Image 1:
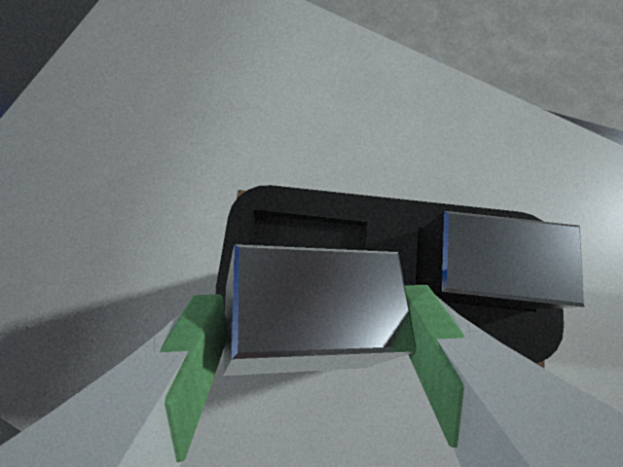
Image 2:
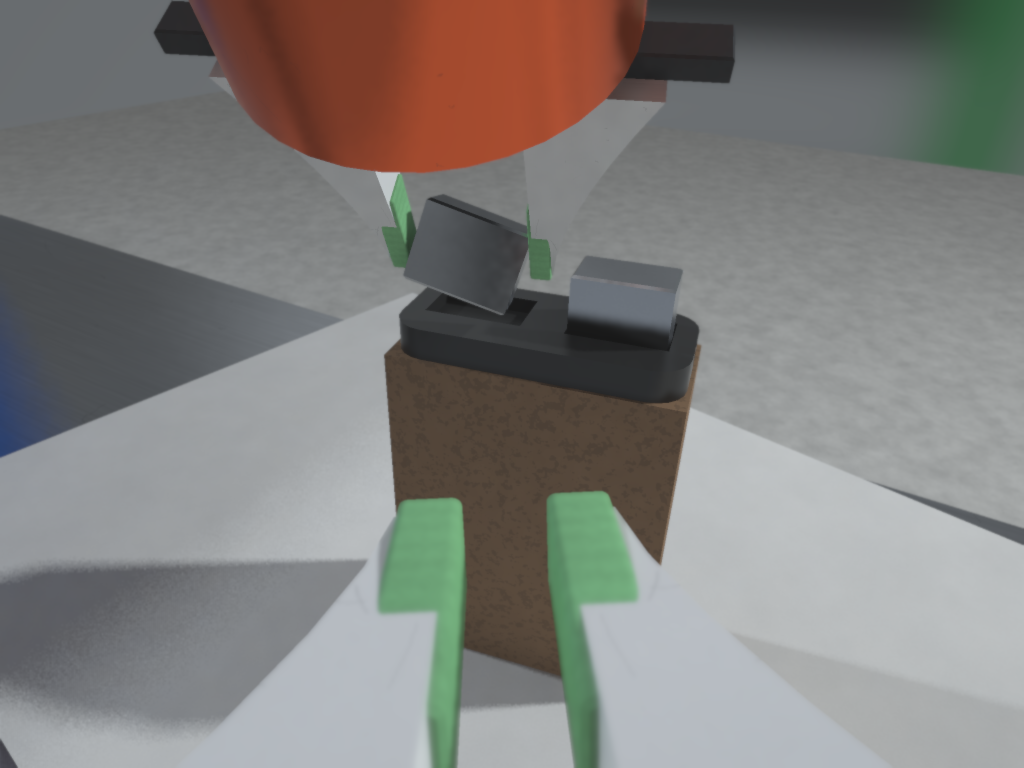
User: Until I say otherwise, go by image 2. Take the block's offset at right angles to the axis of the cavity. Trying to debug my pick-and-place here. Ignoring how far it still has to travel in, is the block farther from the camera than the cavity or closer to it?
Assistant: Closer

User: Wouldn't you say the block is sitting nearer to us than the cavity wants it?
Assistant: Yes

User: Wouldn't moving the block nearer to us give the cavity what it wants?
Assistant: No

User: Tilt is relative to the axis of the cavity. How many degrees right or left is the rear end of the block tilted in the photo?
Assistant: 19° right.

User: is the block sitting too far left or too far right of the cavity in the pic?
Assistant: too far left

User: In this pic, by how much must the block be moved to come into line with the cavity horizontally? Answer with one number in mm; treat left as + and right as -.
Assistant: -7.4 mm

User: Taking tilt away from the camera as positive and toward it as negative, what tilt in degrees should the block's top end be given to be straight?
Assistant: -10°

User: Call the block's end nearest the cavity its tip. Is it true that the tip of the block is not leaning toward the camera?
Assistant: No

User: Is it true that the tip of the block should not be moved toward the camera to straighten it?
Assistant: Yes
